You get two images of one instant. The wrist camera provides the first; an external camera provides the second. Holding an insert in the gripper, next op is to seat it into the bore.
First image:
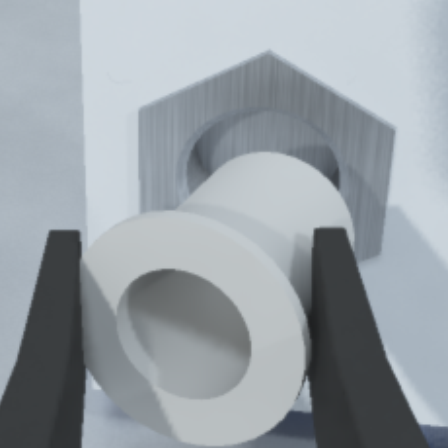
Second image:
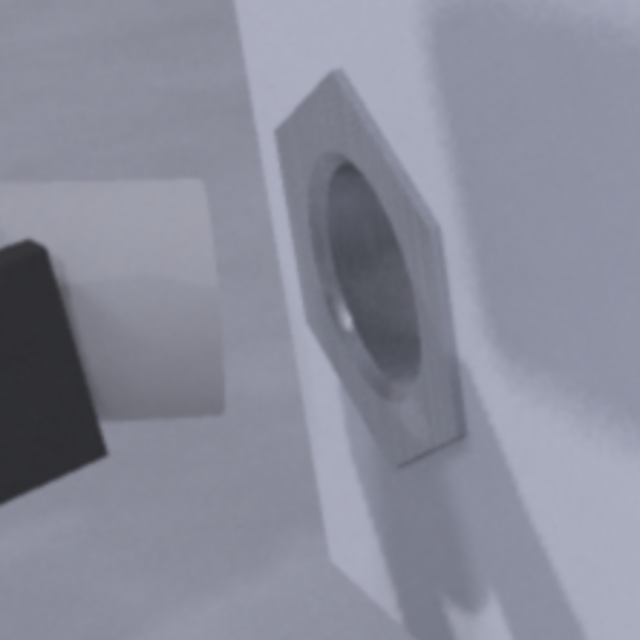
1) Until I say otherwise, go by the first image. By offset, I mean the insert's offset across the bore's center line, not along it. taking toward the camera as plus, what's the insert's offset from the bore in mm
+3.5 mm
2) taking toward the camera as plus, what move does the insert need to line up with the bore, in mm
-3.5 mm
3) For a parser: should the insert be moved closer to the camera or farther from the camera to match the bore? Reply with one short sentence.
It should be moved farther from the camera.
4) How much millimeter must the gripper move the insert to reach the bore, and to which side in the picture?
2.9 mm to the left
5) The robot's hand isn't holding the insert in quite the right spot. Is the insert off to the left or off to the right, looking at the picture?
It's off to the right.
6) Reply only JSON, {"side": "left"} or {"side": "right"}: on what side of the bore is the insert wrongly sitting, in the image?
{"side": "right"}
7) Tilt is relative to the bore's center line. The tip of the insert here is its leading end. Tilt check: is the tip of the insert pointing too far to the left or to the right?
right
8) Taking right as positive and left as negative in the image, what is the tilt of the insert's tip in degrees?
16°
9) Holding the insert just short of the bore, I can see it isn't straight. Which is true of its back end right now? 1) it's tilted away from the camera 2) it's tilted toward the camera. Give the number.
2
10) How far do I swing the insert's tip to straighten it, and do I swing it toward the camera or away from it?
5°, toward the camera
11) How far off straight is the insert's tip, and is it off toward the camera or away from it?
5°, away from the camera
